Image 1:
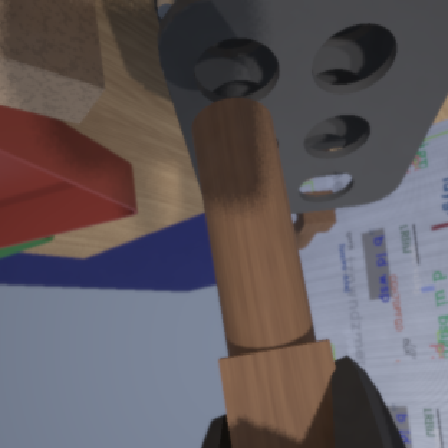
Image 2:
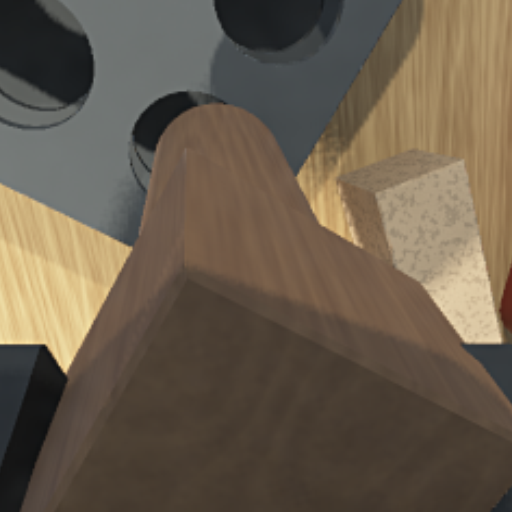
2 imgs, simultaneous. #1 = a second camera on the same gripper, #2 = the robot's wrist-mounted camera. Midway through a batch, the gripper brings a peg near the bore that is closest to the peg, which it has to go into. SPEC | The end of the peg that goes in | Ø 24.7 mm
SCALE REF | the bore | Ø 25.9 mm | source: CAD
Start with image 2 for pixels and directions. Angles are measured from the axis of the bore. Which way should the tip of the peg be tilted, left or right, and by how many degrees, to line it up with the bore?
Left, 2 degrees
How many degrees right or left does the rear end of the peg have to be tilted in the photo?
2° right.
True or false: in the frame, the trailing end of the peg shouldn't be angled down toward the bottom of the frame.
False
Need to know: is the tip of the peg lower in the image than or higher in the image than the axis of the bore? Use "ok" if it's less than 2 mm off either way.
ok
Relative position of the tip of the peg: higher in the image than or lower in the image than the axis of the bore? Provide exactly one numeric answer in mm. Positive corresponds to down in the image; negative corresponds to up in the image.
-0.6
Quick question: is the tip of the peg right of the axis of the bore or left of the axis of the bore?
Right
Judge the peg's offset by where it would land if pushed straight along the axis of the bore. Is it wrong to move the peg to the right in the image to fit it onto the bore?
Yes
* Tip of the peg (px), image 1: (232, 128)
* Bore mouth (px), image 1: (237, 75)
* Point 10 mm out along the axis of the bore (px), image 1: (241, 104)
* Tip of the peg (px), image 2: (219, 171)
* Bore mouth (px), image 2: (192, 155)
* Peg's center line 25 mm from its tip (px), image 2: (225, 207)
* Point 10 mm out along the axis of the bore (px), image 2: (194, 168)
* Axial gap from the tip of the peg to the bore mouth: 15.2 mm
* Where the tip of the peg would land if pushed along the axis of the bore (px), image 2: (214, 151)
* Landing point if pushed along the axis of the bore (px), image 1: (226, 84)
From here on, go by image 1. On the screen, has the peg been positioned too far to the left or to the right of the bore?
It has been positioned too far to the left.
